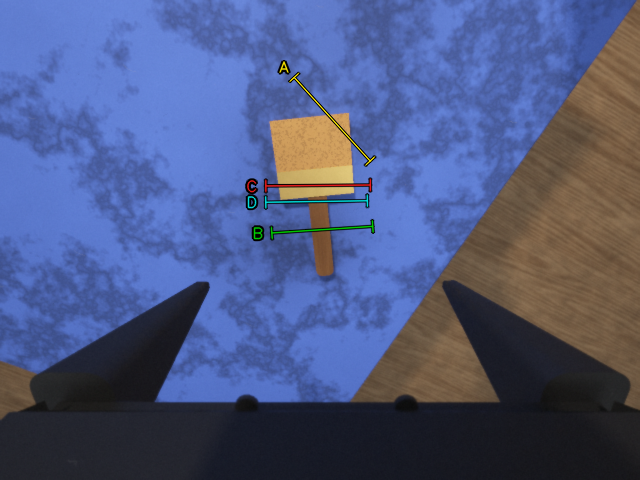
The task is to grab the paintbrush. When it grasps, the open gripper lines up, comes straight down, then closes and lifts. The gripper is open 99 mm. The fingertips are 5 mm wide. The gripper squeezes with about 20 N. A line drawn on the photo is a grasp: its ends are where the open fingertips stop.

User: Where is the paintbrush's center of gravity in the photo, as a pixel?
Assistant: [316, 182]
